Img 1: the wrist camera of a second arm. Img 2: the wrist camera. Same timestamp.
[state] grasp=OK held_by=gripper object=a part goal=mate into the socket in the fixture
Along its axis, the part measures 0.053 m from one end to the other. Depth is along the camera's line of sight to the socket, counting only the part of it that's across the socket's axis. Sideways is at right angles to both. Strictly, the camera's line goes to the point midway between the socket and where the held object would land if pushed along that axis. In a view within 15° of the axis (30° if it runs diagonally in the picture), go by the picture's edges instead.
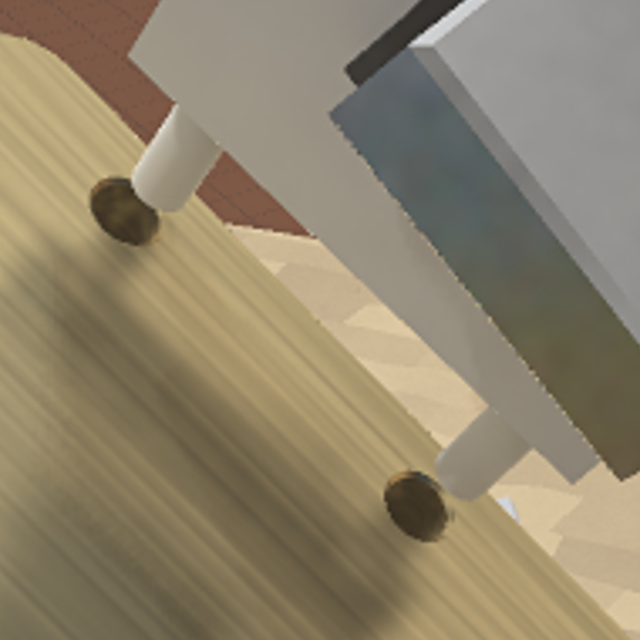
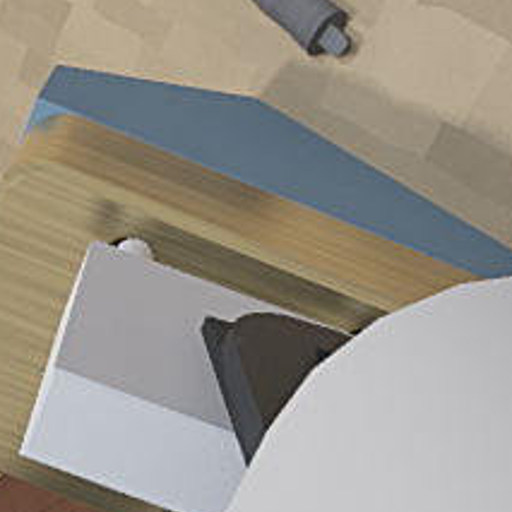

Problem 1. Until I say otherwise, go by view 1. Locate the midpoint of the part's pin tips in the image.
(309, 336)
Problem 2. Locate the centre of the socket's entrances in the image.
(275, 360)
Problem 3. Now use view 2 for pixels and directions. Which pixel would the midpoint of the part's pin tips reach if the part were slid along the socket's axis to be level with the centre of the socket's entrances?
(253, 293)
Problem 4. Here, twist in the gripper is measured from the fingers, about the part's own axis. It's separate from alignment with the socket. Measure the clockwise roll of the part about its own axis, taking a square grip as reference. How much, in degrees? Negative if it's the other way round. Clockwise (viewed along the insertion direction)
0
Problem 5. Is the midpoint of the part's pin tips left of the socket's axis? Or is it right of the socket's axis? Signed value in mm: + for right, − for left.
+1.8
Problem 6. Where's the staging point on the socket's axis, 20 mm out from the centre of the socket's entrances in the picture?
(247, 365)
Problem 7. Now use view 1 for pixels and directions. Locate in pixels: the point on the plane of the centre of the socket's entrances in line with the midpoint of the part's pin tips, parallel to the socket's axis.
(295, 352)
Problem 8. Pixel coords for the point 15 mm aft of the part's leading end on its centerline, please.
(389, 240)
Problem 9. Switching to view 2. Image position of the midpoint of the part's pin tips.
(254, 300)
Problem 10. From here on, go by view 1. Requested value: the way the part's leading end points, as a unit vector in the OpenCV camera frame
[-0.53, 0.44, 0.72]
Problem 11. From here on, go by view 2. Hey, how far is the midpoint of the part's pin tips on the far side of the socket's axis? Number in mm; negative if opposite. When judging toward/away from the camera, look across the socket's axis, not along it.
-1.8
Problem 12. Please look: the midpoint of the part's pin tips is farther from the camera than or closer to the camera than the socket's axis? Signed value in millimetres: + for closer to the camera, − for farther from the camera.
+1.8
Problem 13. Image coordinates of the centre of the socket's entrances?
(242, 306)
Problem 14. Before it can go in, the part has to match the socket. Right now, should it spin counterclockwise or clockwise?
clockwise
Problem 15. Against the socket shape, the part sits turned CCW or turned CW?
CCW
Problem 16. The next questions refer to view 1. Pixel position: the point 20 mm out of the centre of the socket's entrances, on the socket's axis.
(384, 234)
